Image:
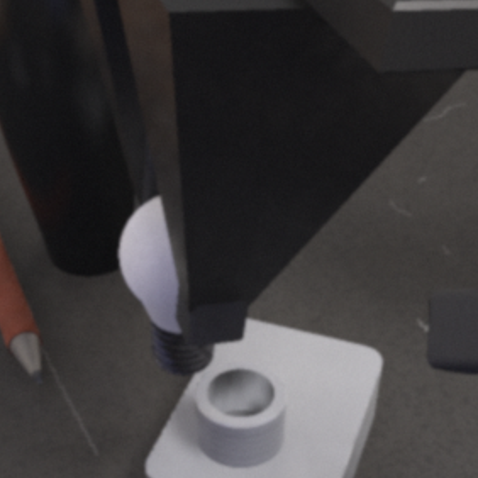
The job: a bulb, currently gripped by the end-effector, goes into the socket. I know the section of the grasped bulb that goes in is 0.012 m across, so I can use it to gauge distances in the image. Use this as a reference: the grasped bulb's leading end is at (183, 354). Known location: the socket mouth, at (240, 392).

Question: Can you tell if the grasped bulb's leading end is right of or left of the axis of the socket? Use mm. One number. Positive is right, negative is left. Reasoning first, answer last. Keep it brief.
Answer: Leading end at (183, 354), socket at (240, 392)
Gap along the axis ≈ 9.1 mm
Pushed straight in, it lands at (185, 388)
Its miss has a component of 55.5 px left
Scale that way ≈ 5.09 px/mm
Offset = 55.5 / 5.09 = 10.9 mm
So: -10.9

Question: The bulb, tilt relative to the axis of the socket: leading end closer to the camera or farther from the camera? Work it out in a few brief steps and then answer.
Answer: Leading end at (183, 354)
10 mm back along its center line: (182, 317)
If it were straight, that would be at (181, 314)
The difference has a component of 2.5 px closer to the camera
At about 3.56 px/mm, that's 2.5 / 3.56 = 0.7 mm
Its upper end leans asin(0.7 / 10) = 4° that way, so its leading end points farther from the camera
So: Farther

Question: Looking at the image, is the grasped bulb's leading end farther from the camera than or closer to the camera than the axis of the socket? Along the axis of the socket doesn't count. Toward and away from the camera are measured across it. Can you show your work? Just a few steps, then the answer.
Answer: Leading end at (183, 354), socket at (240, 392)
Gap along the axis ≈ 9.1 mm
Pushed straight in, it lands at (185, 388)
Its miss has a component of 5.2 px farther from the camera
Scale that way ≈ 3.62 px/mm
Offset = 5.2 / 3.62 = 1.4 mm
So: Farther

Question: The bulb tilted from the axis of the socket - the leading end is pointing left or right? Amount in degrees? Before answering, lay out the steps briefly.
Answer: Leading end at (183, 354)
10 mm back along its center line: (182, 317)
If it were straight, that would be at (181, 314)
The difference has a component of 0.8 px right
At about 5.47 px/mm, that's 0.8 / 5.47 = 0.1 mm
Its upper end leans asin(0.1 / 10) = 1° that way, so its leading end points left
So: Left, 1 degree
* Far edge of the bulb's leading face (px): (183, 332)
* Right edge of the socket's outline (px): (274, 391)
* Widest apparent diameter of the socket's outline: 68 px
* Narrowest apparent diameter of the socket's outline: 48 px
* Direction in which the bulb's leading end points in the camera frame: [0.03, 0.68, 0.73]
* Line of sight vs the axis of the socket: 45 degrees
